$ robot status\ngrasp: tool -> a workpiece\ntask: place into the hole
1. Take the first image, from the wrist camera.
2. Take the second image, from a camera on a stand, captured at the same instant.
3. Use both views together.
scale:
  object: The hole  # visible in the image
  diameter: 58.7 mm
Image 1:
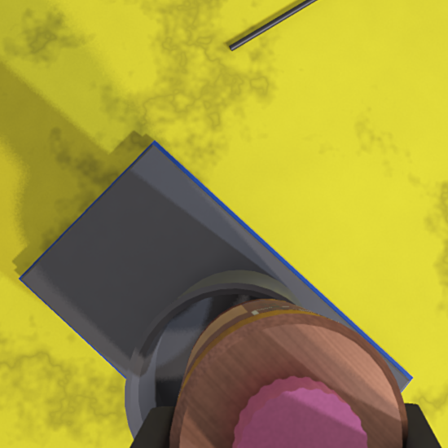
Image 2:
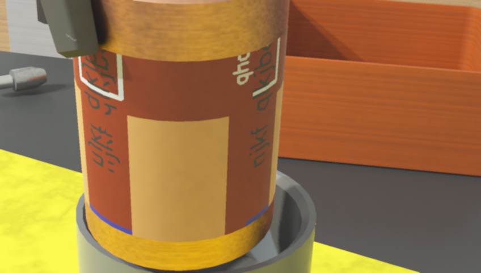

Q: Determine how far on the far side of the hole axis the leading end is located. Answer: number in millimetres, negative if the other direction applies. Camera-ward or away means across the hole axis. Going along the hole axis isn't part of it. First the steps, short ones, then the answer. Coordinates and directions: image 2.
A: Image 2: leading end at [180, 214], hole at [197, 206]
Image 1: leading end at [263, 377], hole at [230, 388]
Let g be the gap along the axis, d the offset away from image 2's camera, and s the offset to the right in image 2
s ≈ -4.5 mm
In image 2 it looks -2.3 mm out along the axis: 0.86 g + 0.51 d + 0.01 s = -2.3
In image 1 it looks -4.5 mm out along the axis: 0.25 g + 0.78 d - 0.57 s = -4.5
Solving: g = 3.4 mm, d = -10.1 mm
Answer: -10.1

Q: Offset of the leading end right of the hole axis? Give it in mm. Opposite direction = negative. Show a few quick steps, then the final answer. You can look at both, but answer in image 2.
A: Leading end at [180, 214], hole at [197, 206]
Gap along the axis ≈ 3.3 mm
Pushed straight in, it lands at [180, 225]
Its miss has a component of 16.4 px left
Scale that way ≈ 3.68 px/mm
Offset = 16.4 / 3.68 = 4.5 mm
Answer: -4.5

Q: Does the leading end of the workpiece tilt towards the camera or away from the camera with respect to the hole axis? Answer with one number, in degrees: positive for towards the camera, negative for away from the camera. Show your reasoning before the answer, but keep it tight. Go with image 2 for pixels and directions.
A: If it were straight, the workpiece would be seen about 59° from end-on
It's seen about 53° from end-on
Its rear end leans 59 - 53 = 6° towards the camera, so its leading end points away from the camera
Answer: -6
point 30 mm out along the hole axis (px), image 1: [225, 419]
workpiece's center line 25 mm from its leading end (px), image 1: [271, 394]
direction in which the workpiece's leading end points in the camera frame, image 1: [-0.17, 0.20, 0.97]
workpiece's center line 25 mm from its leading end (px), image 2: [180, 132]
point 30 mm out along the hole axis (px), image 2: [199, 106]
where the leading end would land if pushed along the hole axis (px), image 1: [263, 375]
